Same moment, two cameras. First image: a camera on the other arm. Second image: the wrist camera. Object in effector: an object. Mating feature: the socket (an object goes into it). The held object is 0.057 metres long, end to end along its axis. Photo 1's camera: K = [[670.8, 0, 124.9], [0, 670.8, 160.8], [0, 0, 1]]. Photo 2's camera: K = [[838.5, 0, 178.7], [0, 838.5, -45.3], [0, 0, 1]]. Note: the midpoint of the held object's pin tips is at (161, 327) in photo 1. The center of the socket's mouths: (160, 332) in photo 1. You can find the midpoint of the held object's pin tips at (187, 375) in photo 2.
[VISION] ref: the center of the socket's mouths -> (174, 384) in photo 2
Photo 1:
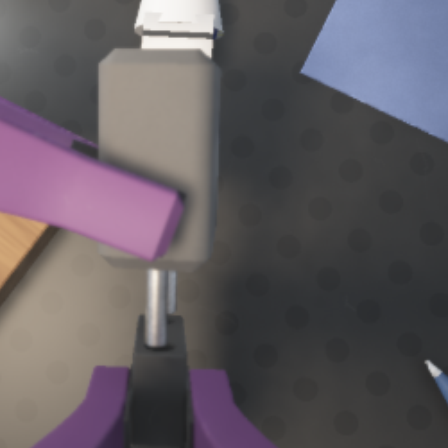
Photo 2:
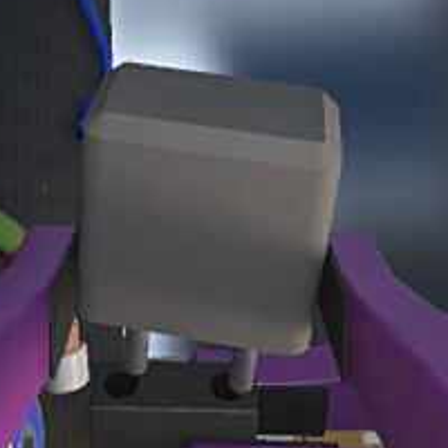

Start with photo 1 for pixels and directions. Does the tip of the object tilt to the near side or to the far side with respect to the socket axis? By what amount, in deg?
5 deg to the far side
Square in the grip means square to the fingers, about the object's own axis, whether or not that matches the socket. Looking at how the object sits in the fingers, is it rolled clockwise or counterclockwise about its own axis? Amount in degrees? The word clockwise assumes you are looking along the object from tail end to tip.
6 deg clockwise
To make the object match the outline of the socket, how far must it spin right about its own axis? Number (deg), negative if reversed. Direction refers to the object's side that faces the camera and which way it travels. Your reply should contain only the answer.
6
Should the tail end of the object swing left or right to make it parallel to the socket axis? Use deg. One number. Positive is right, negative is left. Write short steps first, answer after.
Tip at (161, 327)
50 mm back along its center line: (165, 89)
If it were straight, that would be at (165, 90)
The difference has a component of 0.5 px right
At about 4.86 px/mm, that's 0.5 / 4.86 = 0.1 mm
Its tail end leans asin(0.1 / 50) = 0° that way
Answer: 0
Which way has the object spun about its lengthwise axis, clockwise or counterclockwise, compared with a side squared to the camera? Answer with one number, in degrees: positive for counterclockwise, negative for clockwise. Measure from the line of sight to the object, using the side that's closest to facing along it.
-6
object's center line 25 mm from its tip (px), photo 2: (199, 265)
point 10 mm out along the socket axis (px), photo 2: (173, 341)
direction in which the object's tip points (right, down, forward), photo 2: [-0.08, 0.92, 0.37]
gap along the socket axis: 1.8 mm
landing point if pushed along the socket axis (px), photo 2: (187, 383)
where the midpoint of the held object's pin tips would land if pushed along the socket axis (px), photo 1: (161, 335)
